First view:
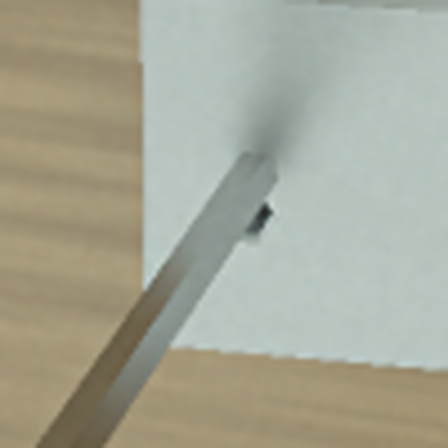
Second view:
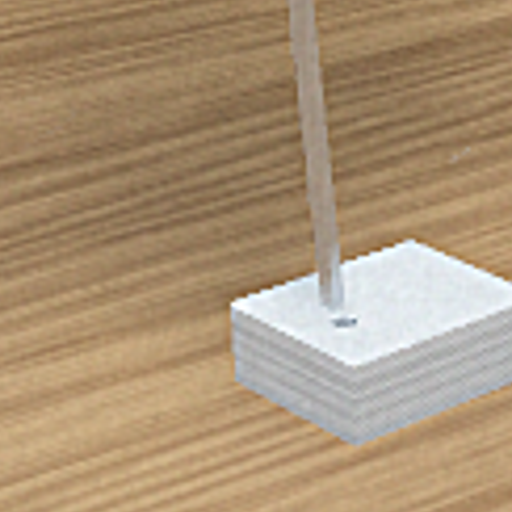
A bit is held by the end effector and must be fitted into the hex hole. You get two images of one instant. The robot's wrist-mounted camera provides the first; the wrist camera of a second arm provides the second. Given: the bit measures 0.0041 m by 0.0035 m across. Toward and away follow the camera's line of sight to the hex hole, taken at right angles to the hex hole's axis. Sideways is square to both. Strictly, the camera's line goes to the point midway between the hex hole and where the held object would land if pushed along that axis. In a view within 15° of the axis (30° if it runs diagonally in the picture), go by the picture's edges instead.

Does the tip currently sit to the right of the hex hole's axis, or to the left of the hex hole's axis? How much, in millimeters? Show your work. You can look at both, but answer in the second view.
Tip at [332, 302], hex hole at [343, 320]
Gap along the axis ≈ 1.3 mm
Pushed straight in, it lands at [333, 310]
Its miss has a component of 9.9 px to the left
Scale that way ≈ 6.53 px/mm
Offset = 9.9 / 6.53 = 1.5 mm
Answer: left, 1.5 mm
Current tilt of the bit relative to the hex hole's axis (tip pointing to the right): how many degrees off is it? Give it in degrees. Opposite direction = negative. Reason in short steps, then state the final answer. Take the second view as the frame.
Tip at [332, 302]
30 mm back along its center line: [312, 121]
If it were straight, that would be at [326, 115]
The difference has a component of 13.2 px to the left
At about 6.84 px/mm, that's 13.2 / 6.84 = 1.9 mm
Its rear end leans asin(1.9 / 30) = 4° that way, so its tip points to the right
Answer: 4
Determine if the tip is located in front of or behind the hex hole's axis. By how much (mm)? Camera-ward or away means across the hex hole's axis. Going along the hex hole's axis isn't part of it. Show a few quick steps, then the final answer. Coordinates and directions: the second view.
The second view: tip at [332, 302], hex hole at [343, 320]
The first view: tip at [254, 174], hex hole at [243, 213]
Let g be the gap along the axis, d the offset away from the second view's camera, and s the offset to the right in the second view
s ≈ -1.5 mm
In the second view it looks 2.7 mm out along the axis: 0.91 g + 0.41 d = 2.7
In the first view it looks -3.0 mm out along the axis: 0.41 g - 0.87 d + 0.27 s = -3.0
Solving: g = 1.3 mm, d = 3.6 mm
Answer: behind, 3.6 mm
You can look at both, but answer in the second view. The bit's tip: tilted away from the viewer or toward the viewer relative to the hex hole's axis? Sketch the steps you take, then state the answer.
Tip at [332, 302]
30 mm back along its center line: [312, 121]
If it were straight, that would be at [326, 115]
The difference has a component of 4.9 px toward the viewer
At about 2.28 px/mm, that's 4.9 / 2.28 = 2.1 mm
Its rear end leans asin(2.1 / 30) = 4° that way, so its tip points away from the viewer
Answer: away
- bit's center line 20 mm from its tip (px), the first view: [182, 280]
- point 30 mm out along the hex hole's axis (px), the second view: [337, 132]
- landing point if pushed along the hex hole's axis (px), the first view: [257, 168]
